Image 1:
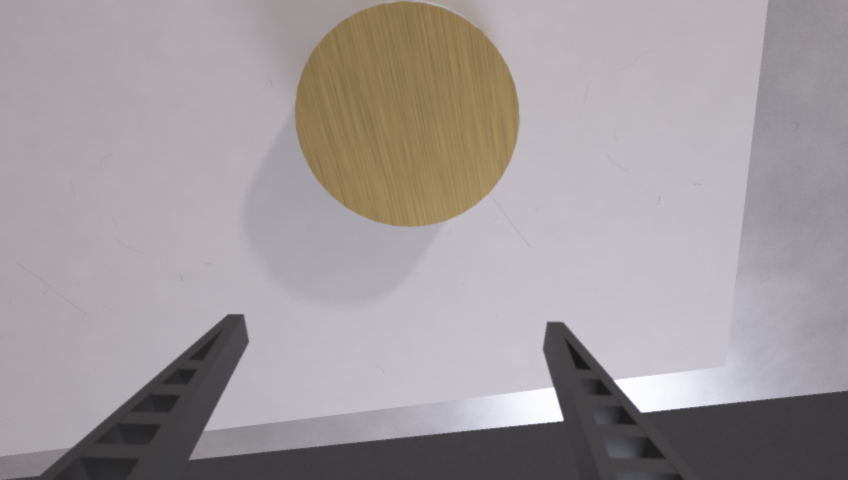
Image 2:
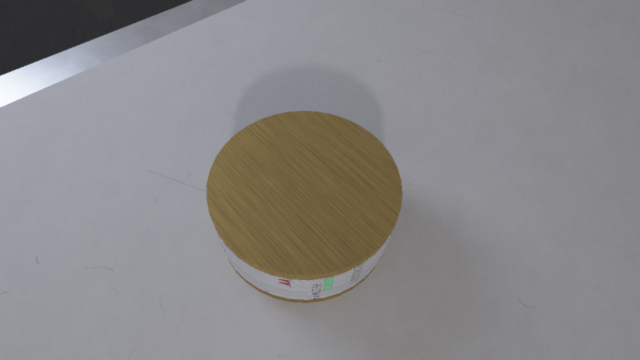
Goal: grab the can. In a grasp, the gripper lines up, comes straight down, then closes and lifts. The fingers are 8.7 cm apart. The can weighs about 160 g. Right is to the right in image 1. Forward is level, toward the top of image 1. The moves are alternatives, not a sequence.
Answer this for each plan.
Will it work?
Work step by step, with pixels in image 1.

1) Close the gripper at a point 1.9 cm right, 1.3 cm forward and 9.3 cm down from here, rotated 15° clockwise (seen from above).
Open fingertips: (357, 153) and (542, 205)
Their height above the table: 1.2 cm
Way in: a finger hits the can at (352, 158).
Answer: No

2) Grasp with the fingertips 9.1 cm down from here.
Open fingertips: (315, 205) and (505, 209)
Their height above the table: 1.4 cm
Way in: clear.
The fingers overlap it by 2.1 cm from their tips.
They meet a corner or a slope.
That's too steep for friction to hold.
Answer: No
